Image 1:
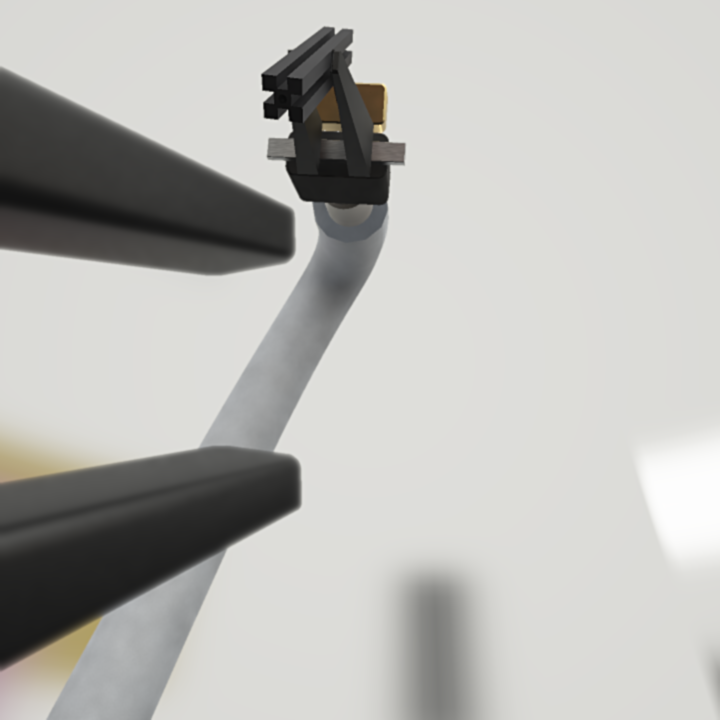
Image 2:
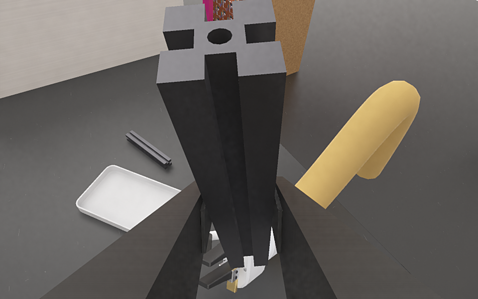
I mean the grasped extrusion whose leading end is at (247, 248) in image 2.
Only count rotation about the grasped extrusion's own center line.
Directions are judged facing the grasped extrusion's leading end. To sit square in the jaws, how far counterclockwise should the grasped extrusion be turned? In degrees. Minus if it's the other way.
4

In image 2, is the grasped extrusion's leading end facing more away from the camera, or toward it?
Away
